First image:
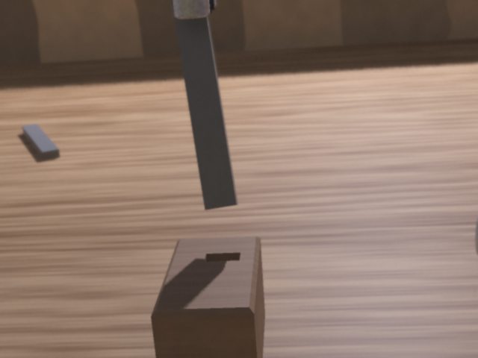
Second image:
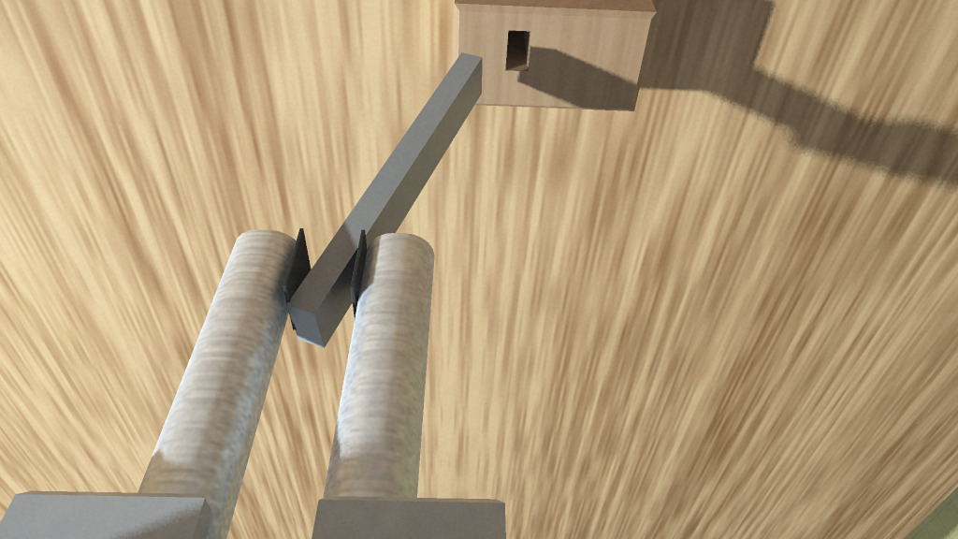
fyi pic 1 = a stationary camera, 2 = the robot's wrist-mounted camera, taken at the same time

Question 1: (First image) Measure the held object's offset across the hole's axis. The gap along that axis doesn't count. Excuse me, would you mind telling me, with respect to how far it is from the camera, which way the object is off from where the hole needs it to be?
Too far from the camera

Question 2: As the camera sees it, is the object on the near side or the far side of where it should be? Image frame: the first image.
the far side

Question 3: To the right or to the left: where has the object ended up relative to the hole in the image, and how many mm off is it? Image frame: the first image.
To the right, 0.9 mm

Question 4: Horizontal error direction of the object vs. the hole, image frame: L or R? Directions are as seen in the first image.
R

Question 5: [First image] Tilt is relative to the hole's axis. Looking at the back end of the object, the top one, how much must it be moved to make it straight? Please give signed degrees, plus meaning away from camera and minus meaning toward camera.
-21°

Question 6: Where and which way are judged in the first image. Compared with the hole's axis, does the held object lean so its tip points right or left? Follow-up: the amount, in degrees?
right, 4°

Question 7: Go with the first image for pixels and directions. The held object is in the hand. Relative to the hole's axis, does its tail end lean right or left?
left

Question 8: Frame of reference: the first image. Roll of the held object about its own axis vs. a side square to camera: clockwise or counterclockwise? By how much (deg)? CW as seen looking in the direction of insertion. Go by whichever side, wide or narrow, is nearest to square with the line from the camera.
clockwise, 7°
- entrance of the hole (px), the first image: (222, 257)
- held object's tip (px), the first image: (221, 207)
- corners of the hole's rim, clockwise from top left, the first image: (206, 253), (240, 252), (239, 260), (204, 261)
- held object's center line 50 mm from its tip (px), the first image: (196, 50)
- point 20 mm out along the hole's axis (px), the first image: (217, 194)
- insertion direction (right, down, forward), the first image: [0.07, 0.94, 0.32]
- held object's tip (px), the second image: (471, 73)
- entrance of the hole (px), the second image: (518, 51)
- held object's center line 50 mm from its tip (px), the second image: (379, 215)
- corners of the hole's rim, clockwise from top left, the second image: (508, 30), (531, 31), (527, 71), (505, 70)
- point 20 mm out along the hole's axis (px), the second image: (521, 91)
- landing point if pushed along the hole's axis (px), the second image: (472, 50)
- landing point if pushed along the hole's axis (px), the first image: (224, 241)
